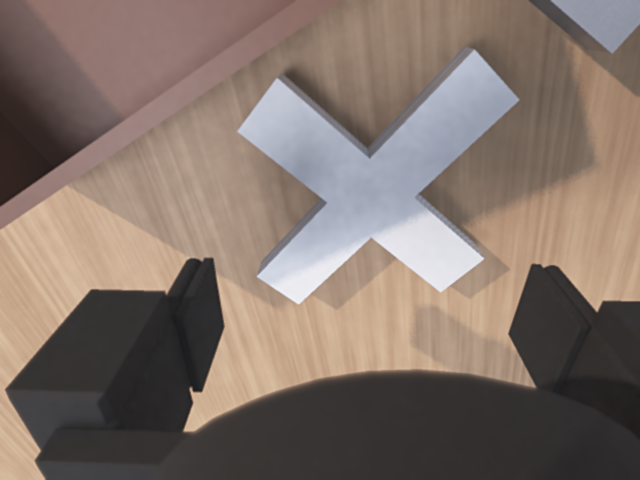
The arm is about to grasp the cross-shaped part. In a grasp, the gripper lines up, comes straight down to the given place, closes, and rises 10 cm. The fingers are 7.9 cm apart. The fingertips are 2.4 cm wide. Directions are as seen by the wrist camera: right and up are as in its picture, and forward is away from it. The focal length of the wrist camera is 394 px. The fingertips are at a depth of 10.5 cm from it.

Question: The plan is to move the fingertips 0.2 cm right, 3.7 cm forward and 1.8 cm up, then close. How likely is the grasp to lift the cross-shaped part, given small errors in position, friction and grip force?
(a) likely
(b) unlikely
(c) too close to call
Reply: b

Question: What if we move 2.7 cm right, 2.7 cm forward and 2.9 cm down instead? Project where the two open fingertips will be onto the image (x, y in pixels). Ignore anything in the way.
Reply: [321, 370] and [559, 376]

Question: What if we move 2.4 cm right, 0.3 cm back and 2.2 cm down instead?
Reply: [308, 380] and [618, 389]

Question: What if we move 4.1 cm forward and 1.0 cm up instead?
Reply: [247, 252] and [462, 256]

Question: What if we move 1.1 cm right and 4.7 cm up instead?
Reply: [260, 117] and [559, 120]
